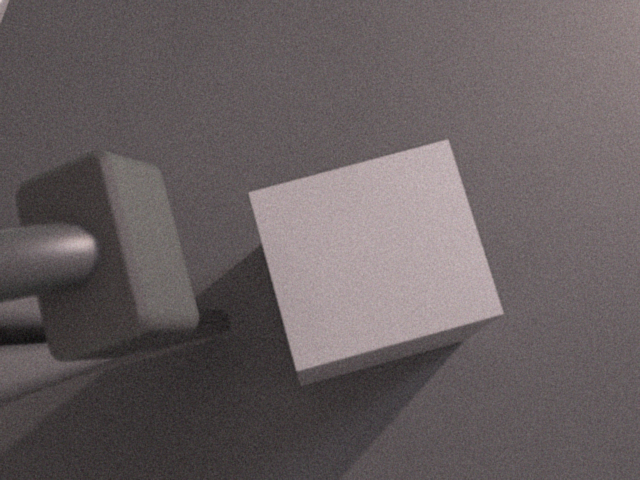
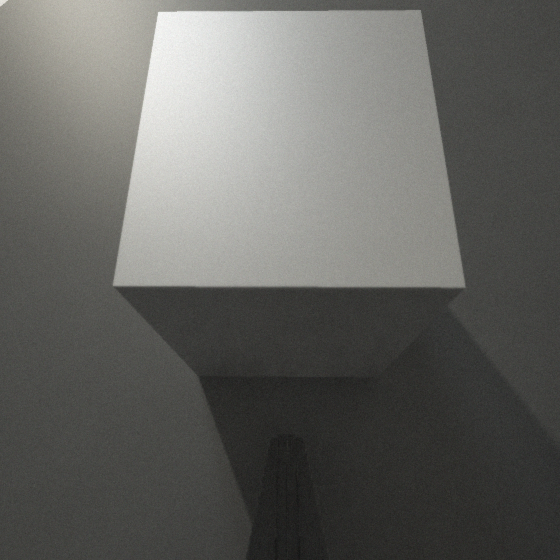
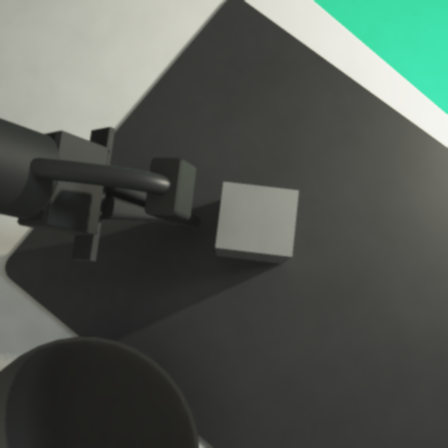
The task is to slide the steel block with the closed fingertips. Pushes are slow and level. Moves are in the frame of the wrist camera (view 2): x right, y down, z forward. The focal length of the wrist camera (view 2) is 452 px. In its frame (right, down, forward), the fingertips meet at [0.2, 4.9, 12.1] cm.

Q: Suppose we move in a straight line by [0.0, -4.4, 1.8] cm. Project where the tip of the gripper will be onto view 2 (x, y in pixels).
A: [285, 297]

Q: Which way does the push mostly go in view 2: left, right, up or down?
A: up

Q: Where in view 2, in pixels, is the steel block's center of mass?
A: [288, 227]

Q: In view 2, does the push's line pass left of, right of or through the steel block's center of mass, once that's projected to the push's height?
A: Through it

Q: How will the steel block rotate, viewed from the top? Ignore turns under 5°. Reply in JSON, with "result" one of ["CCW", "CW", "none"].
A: {"result": "none"}
